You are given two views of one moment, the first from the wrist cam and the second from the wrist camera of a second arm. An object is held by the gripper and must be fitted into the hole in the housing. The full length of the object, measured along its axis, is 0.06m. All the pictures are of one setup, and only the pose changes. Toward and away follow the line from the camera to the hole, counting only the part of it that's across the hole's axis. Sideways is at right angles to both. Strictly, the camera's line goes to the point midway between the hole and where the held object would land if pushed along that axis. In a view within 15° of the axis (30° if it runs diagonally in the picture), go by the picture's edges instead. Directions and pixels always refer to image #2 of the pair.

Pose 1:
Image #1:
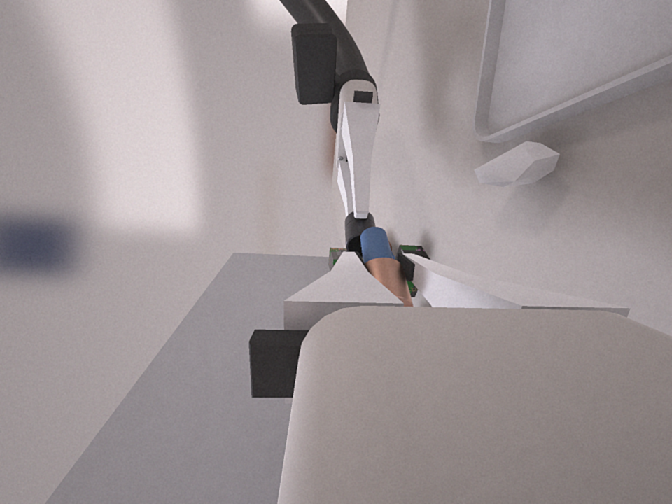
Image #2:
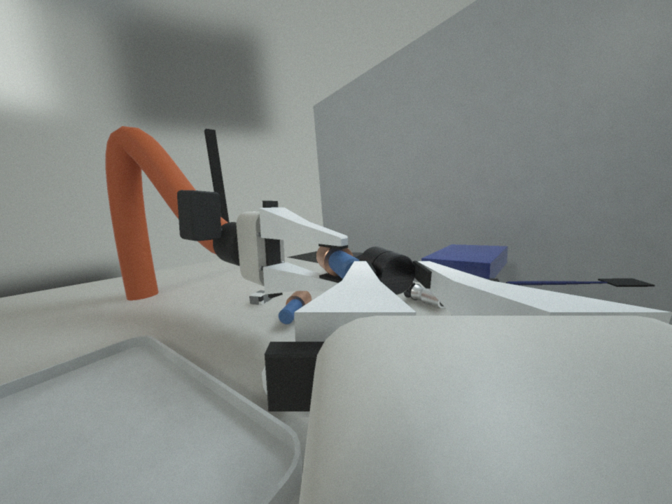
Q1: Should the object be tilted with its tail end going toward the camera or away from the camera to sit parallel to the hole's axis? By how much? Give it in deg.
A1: Toward, 2°
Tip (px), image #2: (353, 271)
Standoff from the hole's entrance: 3.5 mm

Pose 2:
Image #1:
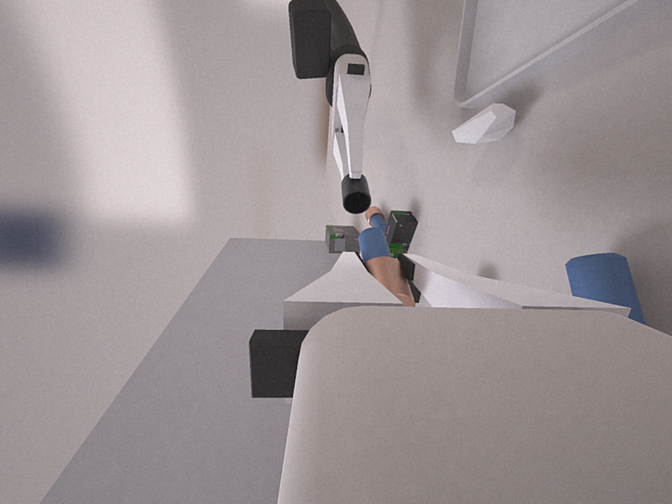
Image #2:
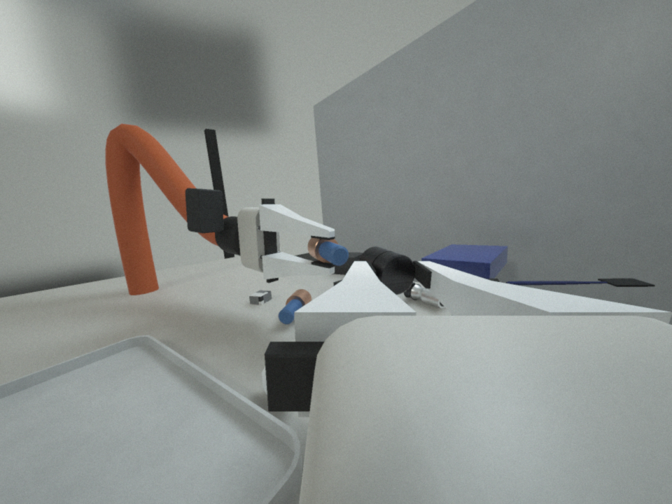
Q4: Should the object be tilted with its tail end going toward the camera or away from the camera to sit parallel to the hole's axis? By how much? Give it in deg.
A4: Away, 2°
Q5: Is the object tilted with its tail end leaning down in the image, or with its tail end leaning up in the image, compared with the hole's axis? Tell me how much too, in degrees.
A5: Down, 2°
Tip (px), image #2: (340, 256)
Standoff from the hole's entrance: 49.0 mm
